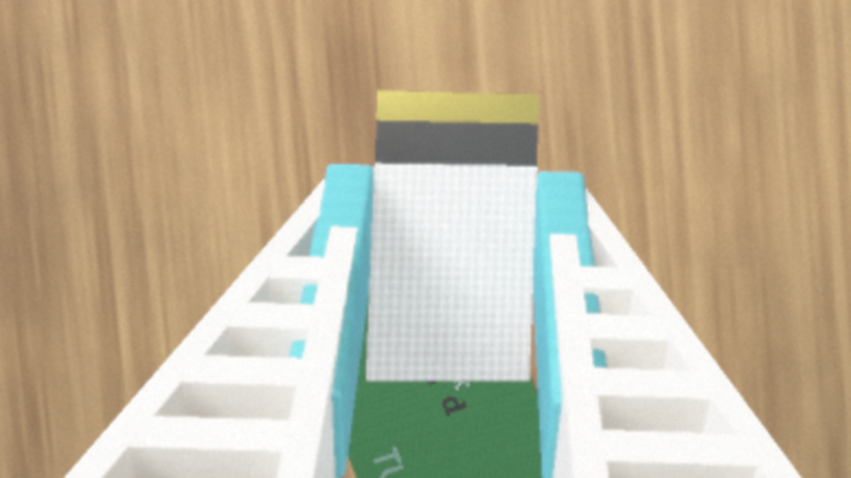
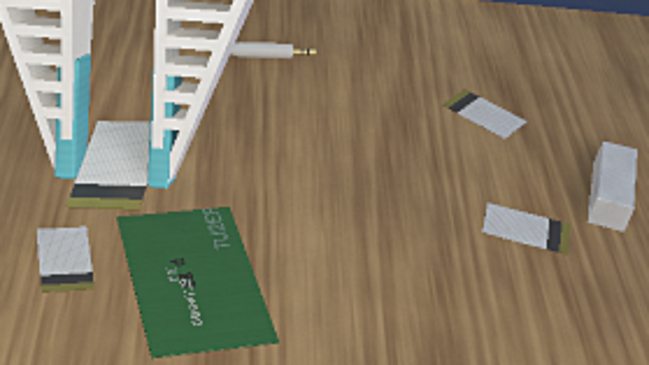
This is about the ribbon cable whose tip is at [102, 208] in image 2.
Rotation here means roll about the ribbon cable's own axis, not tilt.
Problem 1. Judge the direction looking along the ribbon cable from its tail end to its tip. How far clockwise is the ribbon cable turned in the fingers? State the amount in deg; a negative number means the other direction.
+5
